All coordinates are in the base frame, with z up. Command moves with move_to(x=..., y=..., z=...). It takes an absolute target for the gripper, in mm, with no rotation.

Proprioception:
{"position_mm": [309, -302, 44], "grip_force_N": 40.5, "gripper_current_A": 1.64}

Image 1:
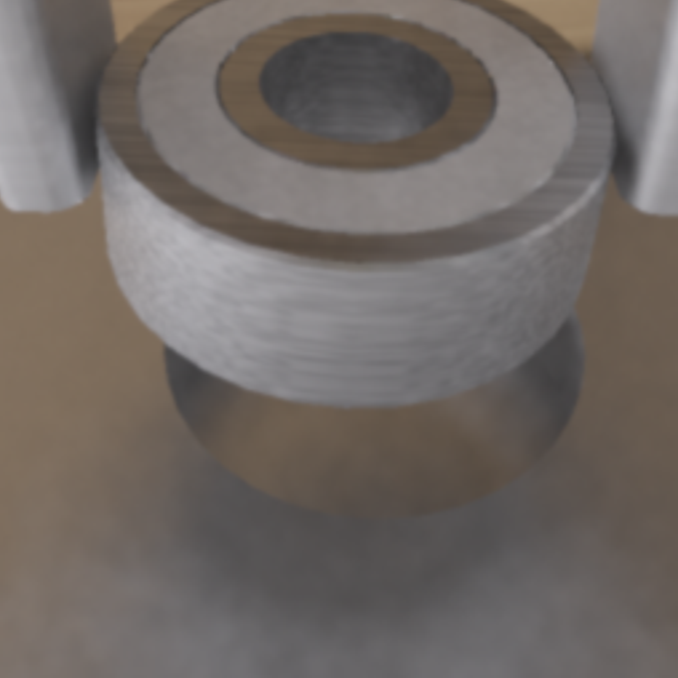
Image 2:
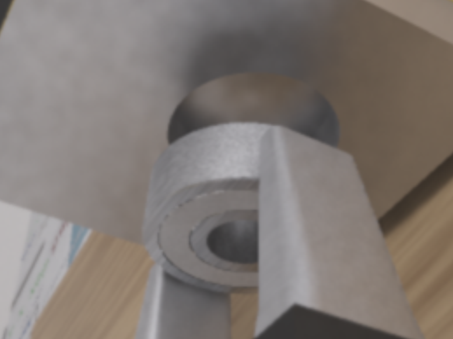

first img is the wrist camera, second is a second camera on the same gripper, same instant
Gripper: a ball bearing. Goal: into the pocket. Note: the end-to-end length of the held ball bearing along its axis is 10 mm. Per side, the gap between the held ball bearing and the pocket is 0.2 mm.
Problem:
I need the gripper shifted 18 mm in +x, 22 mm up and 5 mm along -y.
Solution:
move_to(x=327, y=-307, z=66)
